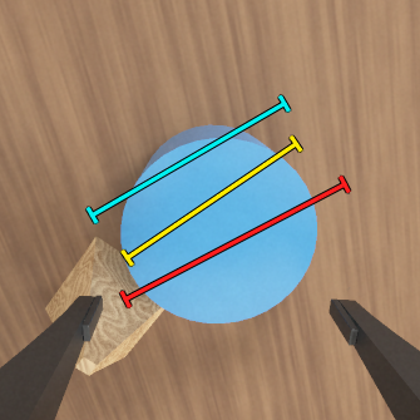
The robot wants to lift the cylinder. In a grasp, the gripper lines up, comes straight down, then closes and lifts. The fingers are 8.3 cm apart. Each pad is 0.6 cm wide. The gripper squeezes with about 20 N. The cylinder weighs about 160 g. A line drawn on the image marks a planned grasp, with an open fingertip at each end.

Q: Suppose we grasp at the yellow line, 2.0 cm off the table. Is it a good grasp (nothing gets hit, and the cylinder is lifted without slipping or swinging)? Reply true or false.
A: true
